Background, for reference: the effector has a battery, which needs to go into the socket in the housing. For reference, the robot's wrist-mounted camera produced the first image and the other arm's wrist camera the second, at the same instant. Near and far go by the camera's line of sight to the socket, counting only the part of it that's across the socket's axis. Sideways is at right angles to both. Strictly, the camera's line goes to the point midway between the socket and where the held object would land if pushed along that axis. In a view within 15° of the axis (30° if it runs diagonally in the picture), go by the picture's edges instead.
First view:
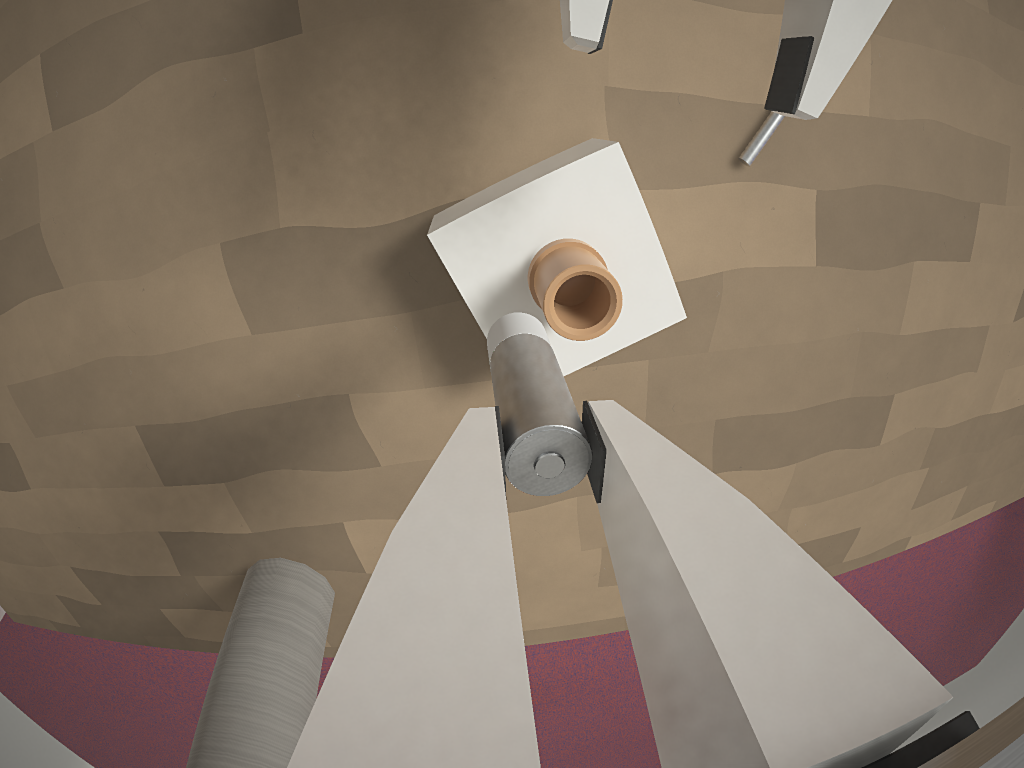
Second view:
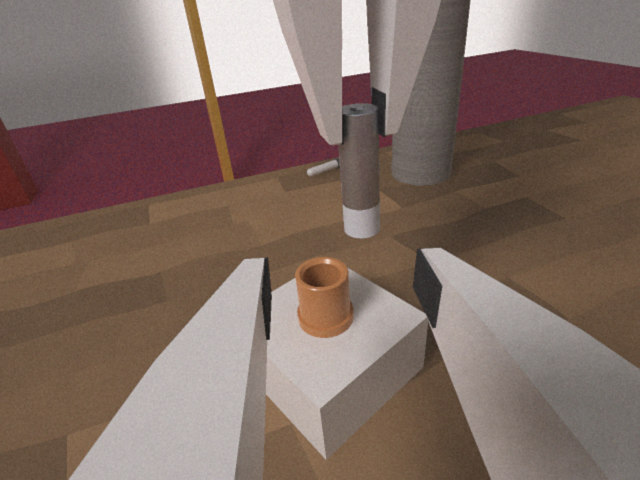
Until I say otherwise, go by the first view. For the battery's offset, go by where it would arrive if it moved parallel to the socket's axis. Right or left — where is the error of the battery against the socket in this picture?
Left

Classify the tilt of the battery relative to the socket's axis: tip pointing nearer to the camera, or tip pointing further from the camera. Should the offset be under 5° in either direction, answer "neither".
neither

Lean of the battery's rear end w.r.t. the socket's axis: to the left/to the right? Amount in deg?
1° right
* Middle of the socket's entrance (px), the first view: (583, 304)
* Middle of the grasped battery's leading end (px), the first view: (516, 340)
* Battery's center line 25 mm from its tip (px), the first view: (525, 373)
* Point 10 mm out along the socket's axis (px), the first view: (589, 313)
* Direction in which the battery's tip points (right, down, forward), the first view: [-0.10, -0.48, 0.87]
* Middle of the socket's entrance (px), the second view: (321, 272)
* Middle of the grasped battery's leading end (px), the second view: (362, 229)
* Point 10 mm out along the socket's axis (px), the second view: (320, 258)
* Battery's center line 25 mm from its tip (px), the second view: (360, 190)
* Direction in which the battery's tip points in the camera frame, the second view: [0.09, 0.83, 0.55]
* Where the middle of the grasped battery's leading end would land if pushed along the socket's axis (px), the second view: (362, 257)
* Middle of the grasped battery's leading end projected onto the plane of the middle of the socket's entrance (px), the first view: (511, 318)

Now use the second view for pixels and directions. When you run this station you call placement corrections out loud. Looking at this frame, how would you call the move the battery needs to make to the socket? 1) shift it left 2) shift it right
1
